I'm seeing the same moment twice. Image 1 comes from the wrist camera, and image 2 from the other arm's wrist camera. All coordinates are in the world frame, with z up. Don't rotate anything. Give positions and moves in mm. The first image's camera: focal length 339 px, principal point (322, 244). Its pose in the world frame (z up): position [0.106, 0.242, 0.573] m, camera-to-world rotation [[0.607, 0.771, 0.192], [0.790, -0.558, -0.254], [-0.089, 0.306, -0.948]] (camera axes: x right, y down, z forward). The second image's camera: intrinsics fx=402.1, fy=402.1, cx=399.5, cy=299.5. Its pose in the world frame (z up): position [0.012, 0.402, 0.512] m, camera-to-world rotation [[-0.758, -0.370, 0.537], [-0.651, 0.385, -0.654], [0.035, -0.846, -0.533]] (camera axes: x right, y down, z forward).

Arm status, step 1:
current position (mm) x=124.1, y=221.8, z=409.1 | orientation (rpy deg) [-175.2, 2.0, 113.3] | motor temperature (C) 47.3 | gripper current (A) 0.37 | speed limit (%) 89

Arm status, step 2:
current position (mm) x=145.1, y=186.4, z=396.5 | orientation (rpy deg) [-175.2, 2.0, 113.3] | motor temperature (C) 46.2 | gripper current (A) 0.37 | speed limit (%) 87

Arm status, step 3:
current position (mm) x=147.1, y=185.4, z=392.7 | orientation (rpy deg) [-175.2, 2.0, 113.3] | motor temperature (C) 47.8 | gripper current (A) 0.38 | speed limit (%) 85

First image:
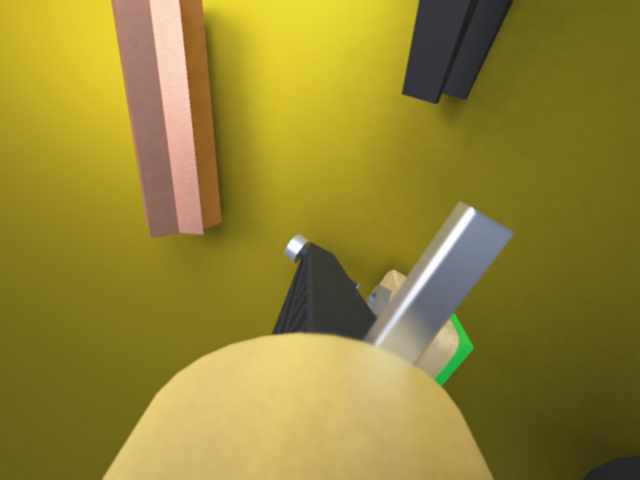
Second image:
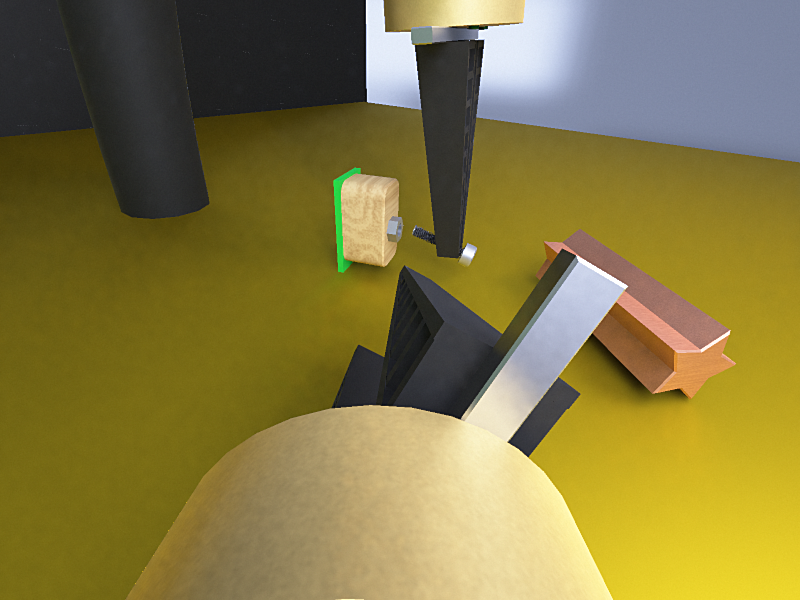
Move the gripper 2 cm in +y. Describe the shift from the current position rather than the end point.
x=0.0, y=20.0, z=0.0
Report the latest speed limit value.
85%
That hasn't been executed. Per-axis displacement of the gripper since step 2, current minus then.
x=2.0, y=-1.0, z=-3.8
